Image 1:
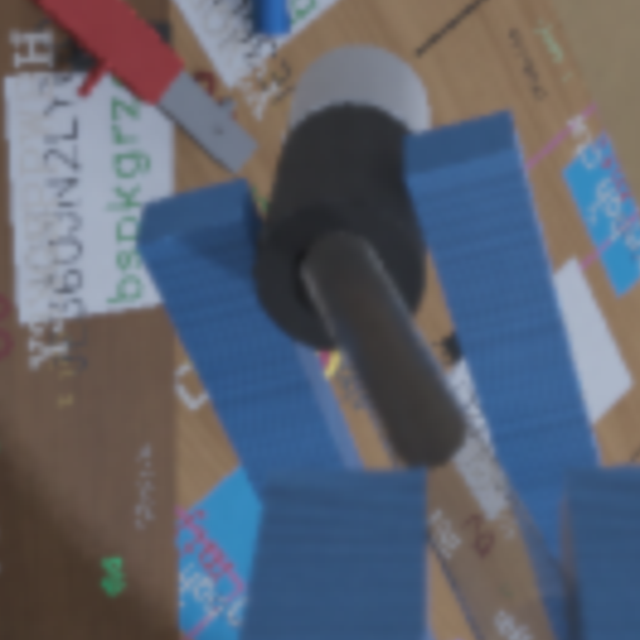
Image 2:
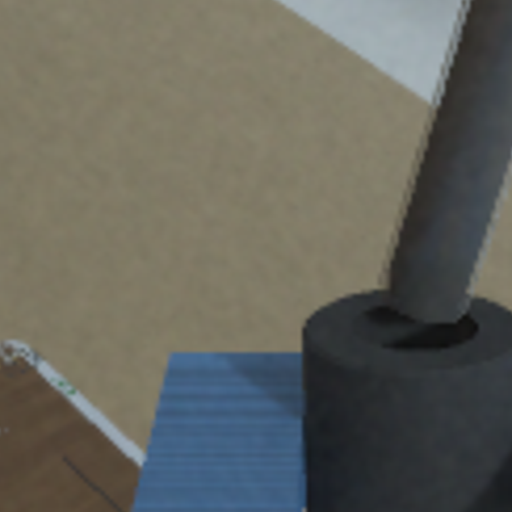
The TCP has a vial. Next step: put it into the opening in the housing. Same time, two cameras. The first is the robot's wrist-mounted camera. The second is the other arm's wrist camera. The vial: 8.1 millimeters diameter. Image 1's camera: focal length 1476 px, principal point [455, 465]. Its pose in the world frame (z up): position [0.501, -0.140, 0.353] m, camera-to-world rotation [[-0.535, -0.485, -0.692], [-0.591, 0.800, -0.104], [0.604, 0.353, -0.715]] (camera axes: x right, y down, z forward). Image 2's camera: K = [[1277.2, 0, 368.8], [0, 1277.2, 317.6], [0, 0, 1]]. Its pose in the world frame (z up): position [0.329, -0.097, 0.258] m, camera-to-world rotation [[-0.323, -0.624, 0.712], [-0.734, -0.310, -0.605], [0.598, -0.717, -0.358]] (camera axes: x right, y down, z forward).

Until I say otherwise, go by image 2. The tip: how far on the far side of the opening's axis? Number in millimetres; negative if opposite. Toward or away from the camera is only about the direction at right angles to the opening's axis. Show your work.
Image 2: tip at [420, 302], opening at [414, 325]
Image 1: tip at [337, 262], opening at [339, 279]
Let g be the gap along the axis, d the offset away from image 2's camera, and s the offset to the right in image 2
s ≈ 0.5 mm
In image 2 it looks 2.0 mm out along the axis: 0.92 g + 0.38 d = 2.0
In image 1 it looks -1.8 mm out along the axis: 0.44 g - 0.84 d - 0.32 s = -1.8
Solving: g = 1.1 mm, d = 2.5 mm
Answer: 2.5
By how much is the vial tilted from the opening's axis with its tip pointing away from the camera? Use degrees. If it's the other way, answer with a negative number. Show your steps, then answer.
If it were straight, the vial would be seen about 69° from end-on
It's seen about 66° from end-on
Its back end leans 69 - 66 = 3° nearer to the camera, so its tip points further from the camera
Answer: 3
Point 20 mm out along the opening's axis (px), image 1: [328, 367]
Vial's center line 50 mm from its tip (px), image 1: [471, 514]
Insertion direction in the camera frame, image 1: [-0.01, -0.54, 0.84]
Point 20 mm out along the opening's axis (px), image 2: [417, 93]
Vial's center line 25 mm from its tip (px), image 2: [509, 25]
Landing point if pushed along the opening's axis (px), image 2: [420, 314]
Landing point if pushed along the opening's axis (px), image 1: [337, 258]
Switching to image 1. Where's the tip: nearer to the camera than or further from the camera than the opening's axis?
Nearer
